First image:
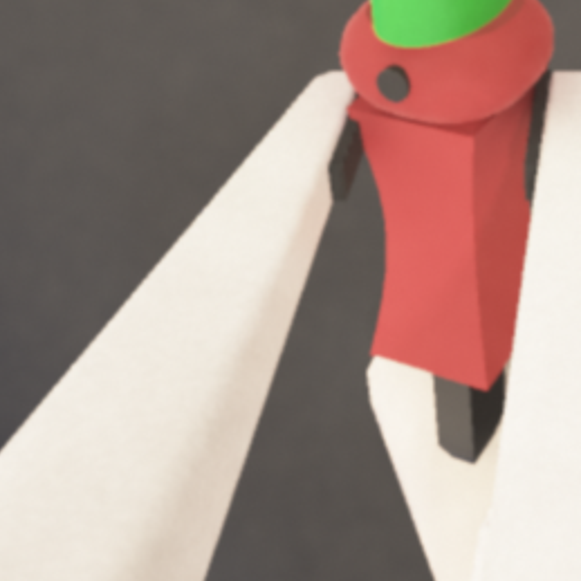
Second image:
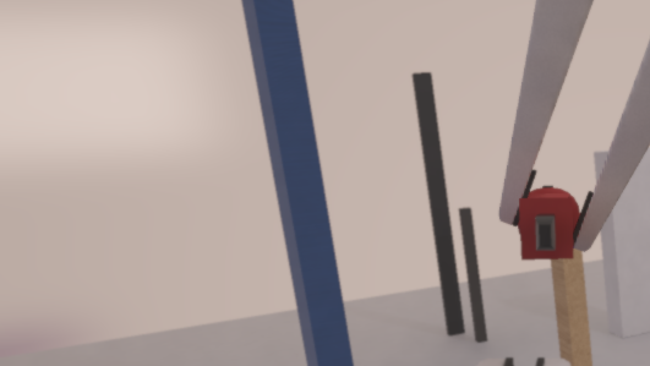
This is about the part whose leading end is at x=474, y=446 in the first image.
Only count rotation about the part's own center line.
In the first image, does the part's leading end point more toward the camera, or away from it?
away

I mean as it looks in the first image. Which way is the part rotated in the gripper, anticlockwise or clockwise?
clockwise

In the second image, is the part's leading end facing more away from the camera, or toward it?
toward
